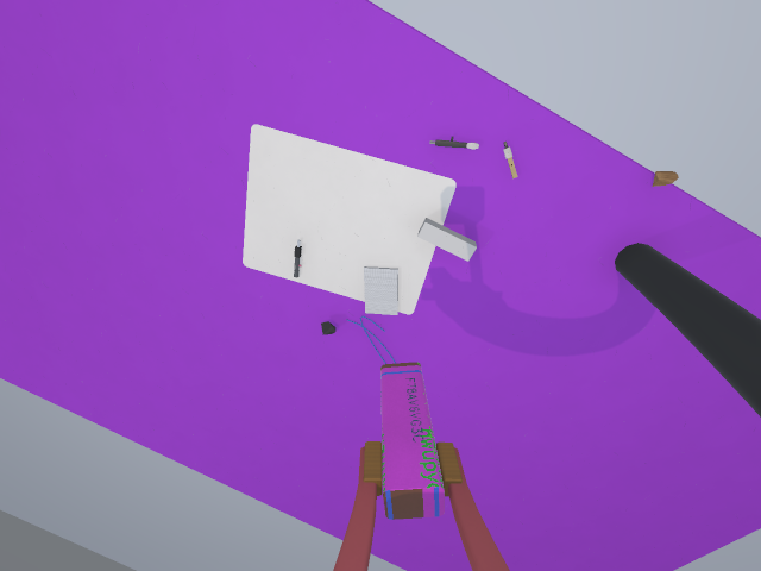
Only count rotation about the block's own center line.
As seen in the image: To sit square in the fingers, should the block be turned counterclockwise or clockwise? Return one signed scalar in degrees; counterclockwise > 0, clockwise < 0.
-5.8
